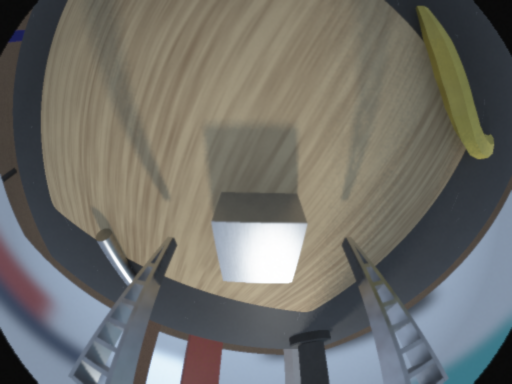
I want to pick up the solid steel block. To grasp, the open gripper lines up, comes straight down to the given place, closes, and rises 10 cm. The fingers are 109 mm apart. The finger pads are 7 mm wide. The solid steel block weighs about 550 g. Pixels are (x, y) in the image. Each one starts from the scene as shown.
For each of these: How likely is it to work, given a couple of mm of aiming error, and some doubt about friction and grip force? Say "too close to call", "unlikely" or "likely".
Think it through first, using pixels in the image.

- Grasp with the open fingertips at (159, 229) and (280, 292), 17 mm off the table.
Way in: clear.
The fingers overlap it by 11 mm from their tips.
They meet a corner or a slope.
That's too steep for friction to hold.
Answer: unlikely

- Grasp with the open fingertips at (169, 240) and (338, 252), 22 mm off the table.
Way in: clear.
The fingers overlap it by 7 mm from their tips.
Width at the pads: 46 mm
Once gripped, the pads press on it head-on.
Weight: about 550 g
Center of mass: (258, 241), 1 mm horizontally from the middle of where it's gripped
The pads can hold that.
Answer: likely

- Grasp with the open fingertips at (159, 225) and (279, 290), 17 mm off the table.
Way in: clear.
The fingers overlap it by 11 mm from their tips.
They meet a corner or a slope.
That's too steep for friction to hold.
Answer: unlikely

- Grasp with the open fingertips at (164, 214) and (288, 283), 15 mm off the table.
Way in: clear.
The fingers overlap it by 14 mm from their tips.
They meet a corner or a slope.
That's too steep for friction to hold.
Answer: unlikely

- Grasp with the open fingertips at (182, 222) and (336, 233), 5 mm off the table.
Way in: clear.
The fingers overlap it by 24 mm from their tips.
Width at the pads: 47 mm
Once gripped, the pads press on it head-on.
Weight: about 550 g
Center of mass: (258, 241), 1 mm horizontally from the middle of where it's gripped
The pads can hold that.
Answer: likely

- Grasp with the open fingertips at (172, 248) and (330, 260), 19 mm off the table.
Way in: clear.
The fingers overlap it by 9 mm from their tips.
Width at the pads: 46 mm
Once gripped, the pads press on it head-on.
Weight: about 550 g
Center of mass: (258, 241), 11 mm horizontally from the middle of where it's gripped
The pads can hold that.
Answer: likely
